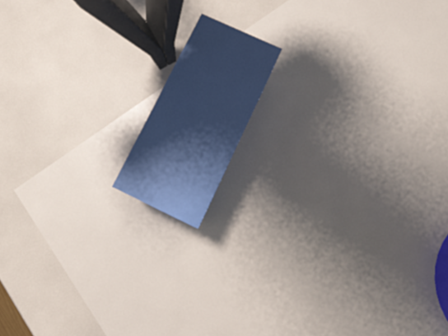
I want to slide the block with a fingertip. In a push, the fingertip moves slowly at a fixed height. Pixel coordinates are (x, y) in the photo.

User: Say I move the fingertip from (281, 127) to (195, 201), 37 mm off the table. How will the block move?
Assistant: It slides, and turns clockwise by about 15° (seen from above).
